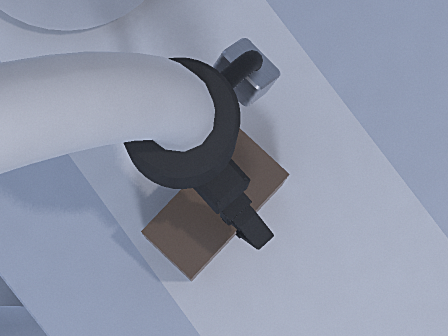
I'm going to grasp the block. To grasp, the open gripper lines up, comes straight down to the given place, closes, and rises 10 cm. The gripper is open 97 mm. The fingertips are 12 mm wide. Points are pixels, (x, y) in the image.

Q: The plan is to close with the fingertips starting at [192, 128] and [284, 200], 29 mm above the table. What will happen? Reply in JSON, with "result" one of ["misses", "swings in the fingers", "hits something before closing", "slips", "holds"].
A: {"result": "holds"}
